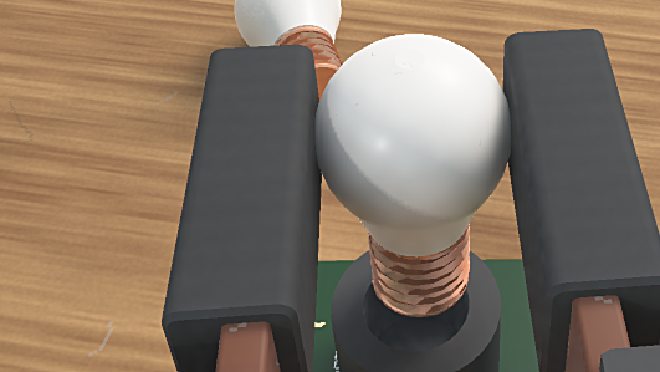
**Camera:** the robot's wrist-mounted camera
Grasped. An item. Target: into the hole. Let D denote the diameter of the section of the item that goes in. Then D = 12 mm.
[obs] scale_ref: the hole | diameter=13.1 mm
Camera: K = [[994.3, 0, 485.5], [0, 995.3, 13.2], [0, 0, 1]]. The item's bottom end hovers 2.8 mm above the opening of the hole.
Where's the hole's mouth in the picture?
[416, 303]
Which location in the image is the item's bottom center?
[421, 278]
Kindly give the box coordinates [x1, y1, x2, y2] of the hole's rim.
[362, 260, 468, 350]
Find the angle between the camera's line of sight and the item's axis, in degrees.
36 degrees
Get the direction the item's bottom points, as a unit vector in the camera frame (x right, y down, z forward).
[-0.01, 0.78, 0.63]
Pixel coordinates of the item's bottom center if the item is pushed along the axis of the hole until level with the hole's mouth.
[422, 291]
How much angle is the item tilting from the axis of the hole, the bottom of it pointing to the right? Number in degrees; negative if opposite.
0
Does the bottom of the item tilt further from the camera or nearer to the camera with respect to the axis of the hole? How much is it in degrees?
0 degrees
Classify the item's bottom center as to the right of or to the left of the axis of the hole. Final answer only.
right
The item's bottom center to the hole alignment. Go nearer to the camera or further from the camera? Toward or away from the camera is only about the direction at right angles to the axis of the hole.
nearer
